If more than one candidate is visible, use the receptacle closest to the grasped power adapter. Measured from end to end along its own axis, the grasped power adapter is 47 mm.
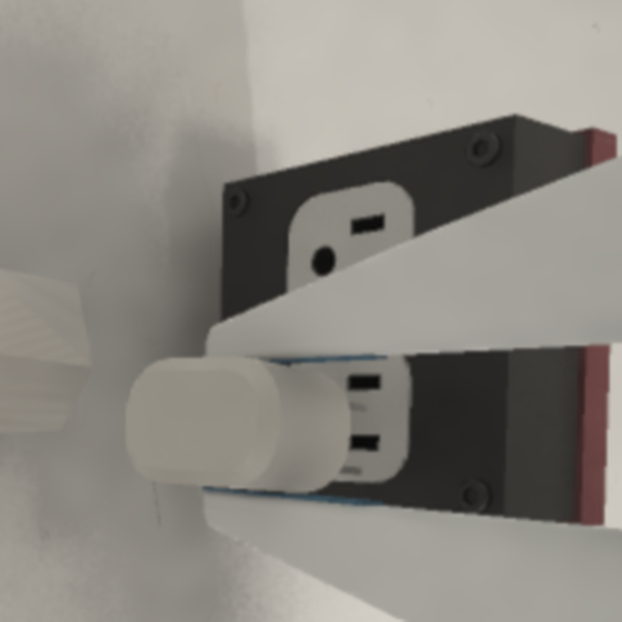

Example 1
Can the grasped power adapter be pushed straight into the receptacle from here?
No. Tilt the grasped power adapter's rear end 5° down in the image and 7° away from the camera, pivoting on its tip. Move the grasped power adapter 5.6 mm up in the image and 2.4 mm away from the camera. Then slide it straight in.
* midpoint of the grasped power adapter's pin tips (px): x=328, y=439
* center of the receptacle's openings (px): x=342, y=412
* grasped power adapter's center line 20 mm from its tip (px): x=274, y=431
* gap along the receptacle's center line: 7.9 mm
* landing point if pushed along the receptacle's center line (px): x=352, y=438
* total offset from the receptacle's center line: 6.1 mm
